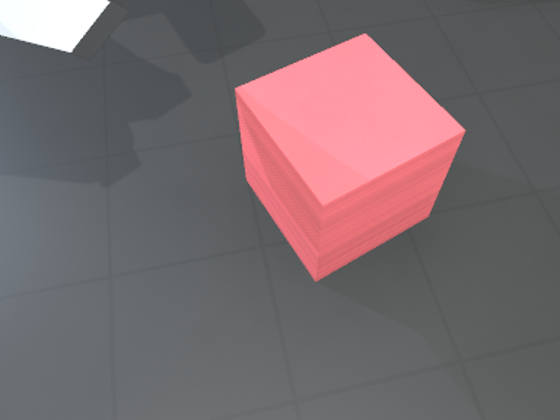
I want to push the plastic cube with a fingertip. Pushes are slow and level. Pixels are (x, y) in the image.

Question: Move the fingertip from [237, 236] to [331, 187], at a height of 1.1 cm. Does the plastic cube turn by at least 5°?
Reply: No.

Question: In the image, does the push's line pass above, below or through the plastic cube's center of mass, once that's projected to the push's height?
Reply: Through it

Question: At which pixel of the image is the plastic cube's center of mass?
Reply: [340, 158]
